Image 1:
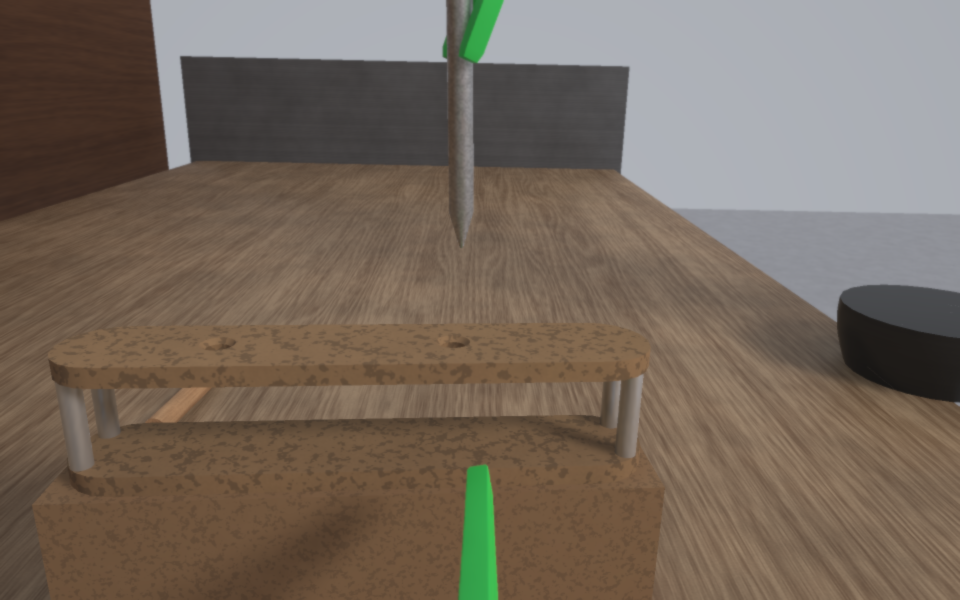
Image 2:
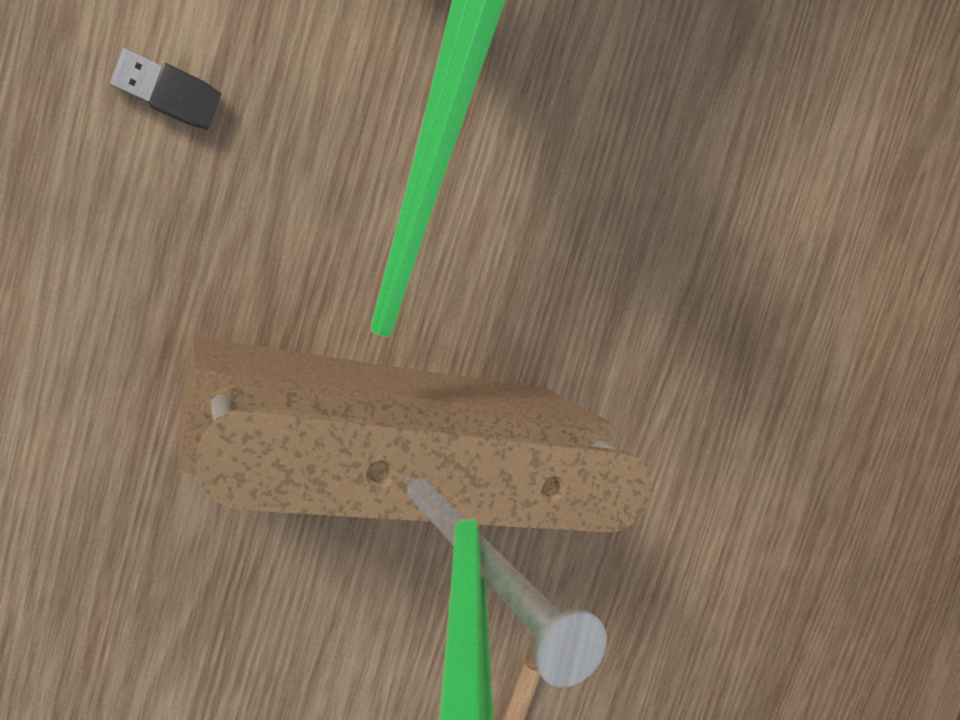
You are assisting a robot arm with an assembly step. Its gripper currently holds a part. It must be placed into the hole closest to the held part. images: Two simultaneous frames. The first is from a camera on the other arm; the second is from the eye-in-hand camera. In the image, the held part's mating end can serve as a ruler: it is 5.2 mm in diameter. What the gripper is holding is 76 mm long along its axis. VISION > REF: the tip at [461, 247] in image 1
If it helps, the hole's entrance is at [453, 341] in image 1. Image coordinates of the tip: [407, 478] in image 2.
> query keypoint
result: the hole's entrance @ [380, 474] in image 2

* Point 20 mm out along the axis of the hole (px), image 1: [454, 259]
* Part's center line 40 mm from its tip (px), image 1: [459, 51]
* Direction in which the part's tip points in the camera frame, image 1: [0.00, 0.94, 0.34]
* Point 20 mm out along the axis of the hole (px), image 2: [400, 502]
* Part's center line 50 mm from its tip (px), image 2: [495, 569]
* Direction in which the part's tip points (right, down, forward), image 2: [-0.39, -0.17, 0.91]
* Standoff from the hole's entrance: 25 mm
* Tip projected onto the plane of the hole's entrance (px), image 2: [381, 446]
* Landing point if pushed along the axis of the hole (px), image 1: [459, 354]
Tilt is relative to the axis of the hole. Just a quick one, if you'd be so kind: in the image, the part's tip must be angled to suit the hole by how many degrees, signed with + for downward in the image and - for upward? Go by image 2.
-2°
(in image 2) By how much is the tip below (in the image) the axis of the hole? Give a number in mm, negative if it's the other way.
-8
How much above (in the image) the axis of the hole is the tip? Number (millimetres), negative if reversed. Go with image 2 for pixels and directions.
8
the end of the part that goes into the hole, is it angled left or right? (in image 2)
left
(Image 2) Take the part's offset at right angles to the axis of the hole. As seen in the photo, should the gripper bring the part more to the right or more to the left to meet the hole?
It should bring it more to the left.
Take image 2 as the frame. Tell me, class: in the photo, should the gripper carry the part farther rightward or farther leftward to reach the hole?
It should carry it farther leftward.
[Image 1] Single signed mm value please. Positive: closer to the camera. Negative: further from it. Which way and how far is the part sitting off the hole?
8
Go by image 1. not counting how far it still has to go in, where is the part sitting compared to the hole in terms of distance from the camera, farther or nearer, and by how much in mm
nearer, 8 mm
